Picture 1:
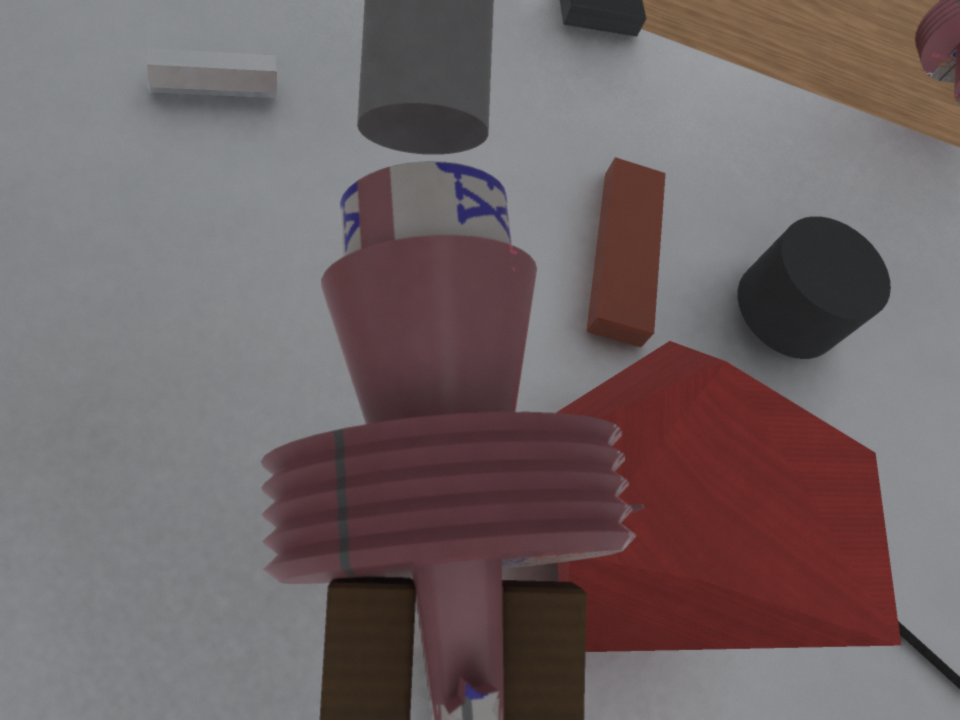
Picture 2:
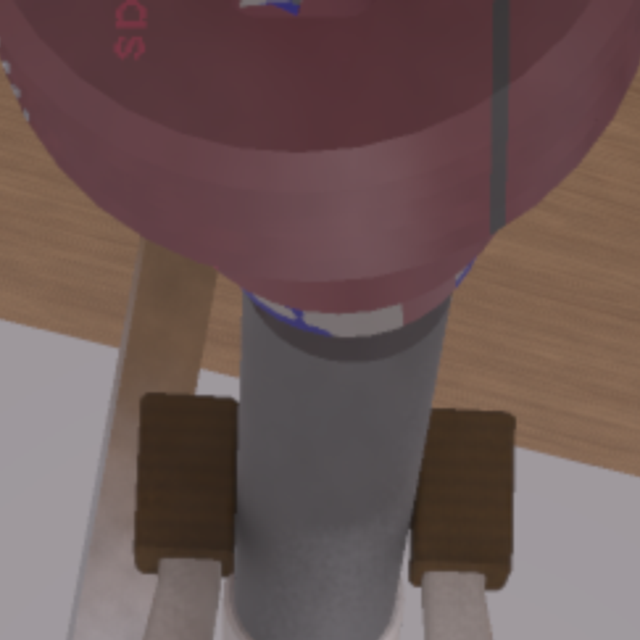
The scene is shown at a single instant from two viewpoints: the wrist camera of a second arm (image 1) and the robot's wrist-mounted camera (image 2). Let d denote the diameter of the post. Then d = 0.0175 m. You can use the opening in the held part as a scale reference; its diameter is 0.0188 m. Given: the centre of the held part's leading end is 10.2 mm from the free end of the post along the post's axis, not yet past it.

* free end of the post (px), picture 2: (349, 270)
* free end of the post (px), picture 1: (423, 130)
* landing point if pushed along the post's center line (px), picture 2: (342, 282)
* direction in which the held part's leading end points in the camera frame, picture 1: [-0.09, -0.96, 0.28]
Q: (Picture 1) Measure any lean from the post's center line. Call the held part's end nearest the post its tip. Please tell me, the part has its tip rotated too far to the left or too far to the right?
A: Too far to the left.
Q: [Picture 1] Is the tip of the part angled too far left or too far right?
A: Too far left
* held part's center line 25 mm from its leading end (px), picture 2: (330, 33)
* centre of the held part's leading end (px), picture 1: (423, 202)
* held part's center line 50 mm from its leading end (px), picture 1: (455, 597)
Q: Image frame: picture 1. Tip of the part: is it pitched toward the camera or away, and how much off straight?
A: Away, 10°
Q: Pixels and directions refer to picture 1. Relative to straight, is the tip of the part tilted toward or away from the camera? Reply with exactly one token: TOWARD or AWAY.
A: AWAY
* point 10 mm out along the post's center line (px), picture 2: (357, 195)
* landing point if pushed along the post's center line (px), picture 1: (427, 127)
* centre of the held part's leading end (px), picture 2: (350, 206)
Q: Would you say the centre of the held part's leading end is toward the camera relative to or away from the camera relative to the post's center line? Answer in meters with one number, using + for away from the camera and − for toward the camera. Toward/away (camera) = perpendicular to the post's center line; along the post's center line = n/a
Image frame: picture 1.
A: -0.0012
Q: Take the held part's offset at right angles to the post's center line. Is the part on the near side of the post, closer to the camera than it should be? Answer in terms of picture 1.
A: Yes
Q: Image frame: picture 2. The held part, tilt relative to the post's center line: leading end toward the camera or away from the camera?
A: away
